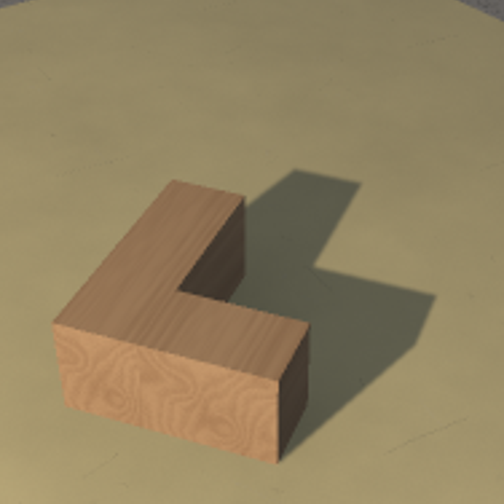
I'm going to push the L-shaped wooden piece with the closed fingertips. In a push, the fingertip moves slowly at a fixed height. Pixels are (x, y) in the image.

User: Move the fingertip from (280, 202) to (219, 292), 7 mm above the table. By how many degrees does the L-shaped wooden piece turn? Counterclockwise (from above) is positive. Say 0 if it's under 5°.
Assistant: 0

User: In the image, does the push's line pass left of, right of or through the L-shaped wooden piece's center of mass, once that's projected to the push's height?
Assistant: Through it

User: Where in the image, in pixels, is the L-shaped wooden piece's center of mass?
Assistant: (180, 322)

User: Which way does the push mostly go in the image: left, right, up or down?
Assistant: down
